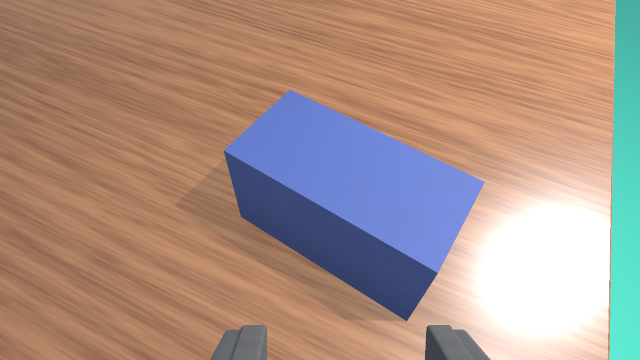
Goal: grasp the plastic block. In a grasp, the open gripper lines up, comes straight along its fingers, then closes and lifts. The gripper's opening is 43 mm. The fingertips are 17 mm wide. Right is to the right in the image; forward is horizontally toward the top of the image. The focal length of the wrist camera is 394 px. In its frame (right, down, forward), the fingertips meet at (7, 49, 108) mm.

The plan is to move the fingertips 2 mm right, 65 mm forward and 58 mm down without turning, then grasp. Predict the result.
A finger hits the plastic block on the way in.

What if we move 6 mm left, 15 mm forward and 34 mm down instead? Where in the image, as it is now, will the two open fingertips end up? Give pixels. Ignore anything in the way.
(261, 336) and (379, 336)

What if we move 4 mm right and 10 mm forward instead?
(283, 321) and (432, 321)
